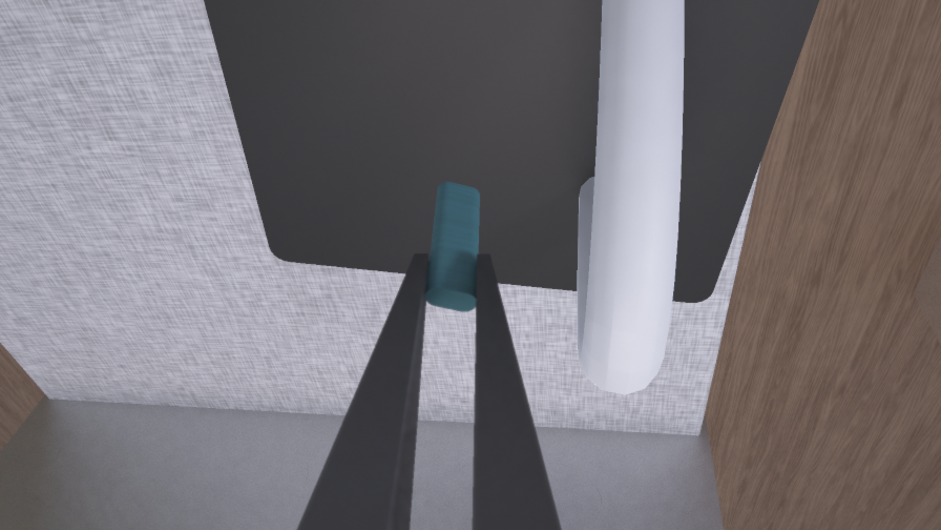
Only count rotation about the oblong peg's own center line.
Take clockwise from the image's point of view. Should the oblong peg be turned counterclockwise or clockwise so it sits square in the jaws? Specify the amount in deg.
counterclockwise, 15°
